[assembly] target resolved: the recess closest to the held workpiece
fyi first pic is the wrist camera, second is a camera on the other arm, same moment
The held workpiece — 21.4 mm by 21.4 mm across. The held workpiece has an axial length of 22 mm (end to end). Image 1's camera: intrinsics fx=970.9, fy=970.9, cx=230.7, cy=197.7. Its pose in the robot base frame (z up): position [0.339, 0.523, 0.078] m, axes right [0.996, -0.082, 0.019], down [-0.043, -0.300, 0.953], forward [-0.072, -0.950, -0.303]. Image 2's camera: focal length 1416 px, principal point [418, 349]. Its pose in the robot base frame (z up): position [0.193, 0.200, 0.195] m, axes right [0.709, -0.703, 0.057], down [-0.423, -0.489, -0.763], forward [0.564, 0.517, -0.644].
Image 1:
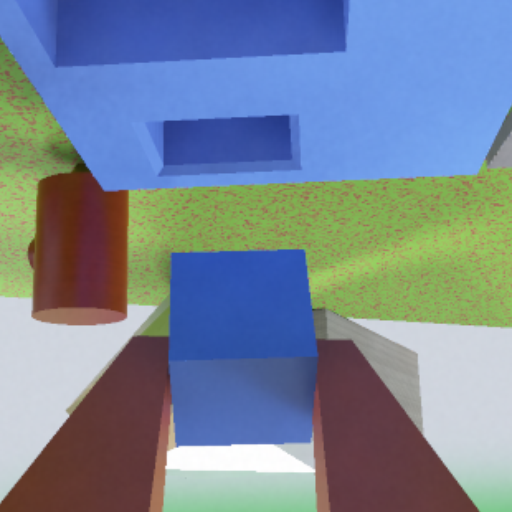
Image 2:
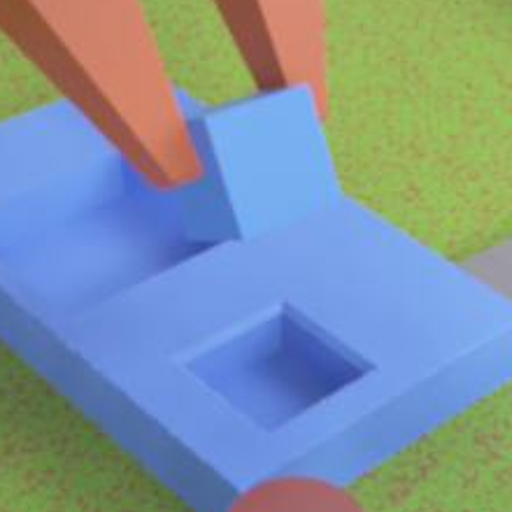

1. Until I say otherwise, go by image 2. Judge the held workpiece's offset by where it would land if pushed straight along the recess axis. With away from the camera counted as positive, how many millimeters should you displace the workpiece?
-6.2 mm

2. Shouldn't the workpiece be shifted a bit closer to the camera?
Yes

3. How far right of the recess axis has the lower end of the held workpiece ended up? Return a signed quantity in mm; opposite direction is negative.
-1.5

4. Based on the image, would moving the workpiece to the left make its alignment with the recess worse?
Yes

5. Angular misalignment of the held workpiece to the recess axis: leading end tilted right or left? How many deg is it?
right, 16 degrees

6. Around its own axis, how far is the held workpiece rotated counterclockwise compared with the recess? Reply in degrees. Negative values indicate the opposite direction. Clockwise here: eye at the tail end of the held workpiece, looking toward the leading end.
-5

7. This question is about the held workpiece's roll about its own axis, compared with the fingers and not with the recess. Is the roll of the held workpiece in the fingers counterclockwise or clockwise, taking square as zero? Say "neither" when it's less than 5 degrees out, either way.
neither

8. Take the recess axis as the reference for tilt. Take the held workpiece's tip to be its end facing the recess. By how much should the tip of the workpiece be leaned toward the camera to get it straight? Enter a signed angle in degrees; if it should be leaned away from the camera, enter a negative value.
-26°

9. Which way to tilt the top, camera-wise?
Toward the camera.
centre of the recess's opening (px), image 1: [222, 148]
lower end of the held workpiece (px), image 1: [238, 296]
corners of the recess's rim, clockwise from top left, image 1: [142, 125], [289, 118], [292, 167], [163, 173]
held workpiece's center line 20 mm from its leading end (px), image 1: [243, 393]
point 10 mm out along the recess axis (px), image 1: [222, 200]
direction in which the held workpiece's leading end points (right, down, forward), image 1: [-0.03, -0.66, 0.75]
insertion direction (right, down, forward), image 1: [-0.02, -0.95, 0.30]
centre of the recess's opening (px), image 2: [274, 363]
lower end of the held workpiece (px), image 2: [264, 221]
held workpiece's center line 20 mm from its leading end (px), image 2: [230, 115]
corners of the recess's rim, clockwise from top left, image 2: [181, 358], [281, 305], [366, 367], [266, 426]
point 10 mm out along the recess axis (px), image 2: [273, 322]
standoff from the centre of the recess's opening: 28.8 mm
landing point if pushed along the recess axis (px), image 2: [266, 342]
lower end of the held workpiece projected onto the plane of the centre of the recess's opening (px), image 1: [234, 135]

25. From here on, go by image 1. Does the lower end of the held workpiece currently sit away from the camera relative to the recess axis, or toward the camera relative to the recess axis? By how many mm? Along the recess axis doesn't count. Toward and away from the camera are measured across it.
toward, 6.0 mm

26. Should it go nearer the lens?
No
